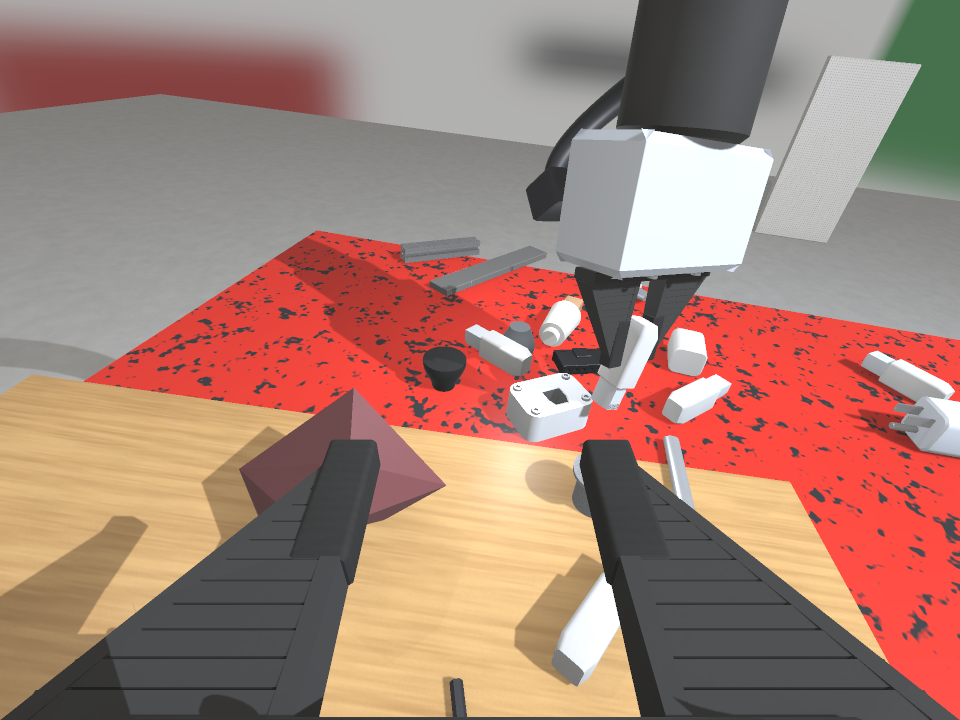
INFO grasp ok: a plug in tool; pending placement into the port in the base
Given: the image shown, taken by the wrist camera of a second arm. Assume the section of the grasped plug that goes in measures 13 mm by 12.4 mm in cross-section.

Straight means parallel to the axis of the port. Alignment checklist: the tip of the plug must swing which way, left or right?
right

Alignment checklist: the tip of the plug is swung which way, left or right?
left

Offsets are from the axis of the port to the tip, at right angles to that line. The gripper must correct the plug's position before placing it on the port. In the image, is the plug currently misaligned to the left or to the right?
To the right

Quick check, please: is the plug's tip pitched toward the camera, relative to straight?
Yes
